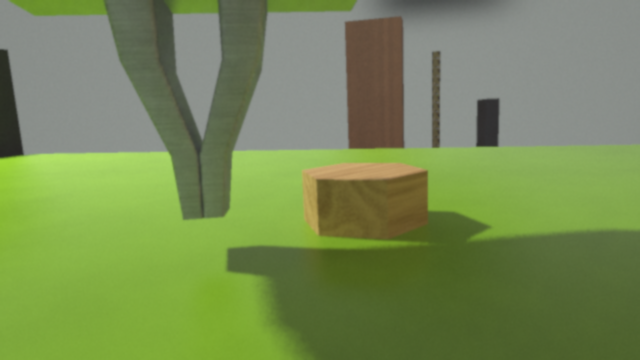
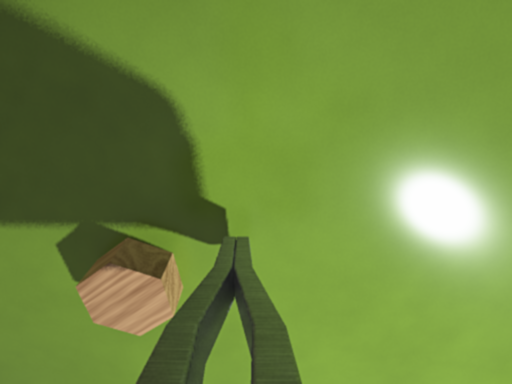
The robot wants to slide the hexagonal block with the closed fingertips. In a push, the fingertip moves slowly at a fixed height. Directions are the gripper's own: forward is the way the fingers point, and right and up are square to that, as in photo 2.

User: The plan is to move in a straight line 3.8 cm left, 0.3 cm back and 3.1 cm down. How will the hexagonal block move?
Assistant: It slides, and turns clockwise by about 15° (seen from above).

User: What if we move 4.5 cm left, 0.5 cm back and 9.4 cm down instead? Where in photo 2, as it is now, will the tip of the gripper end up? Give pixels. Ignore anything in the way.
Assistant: (168, 375)
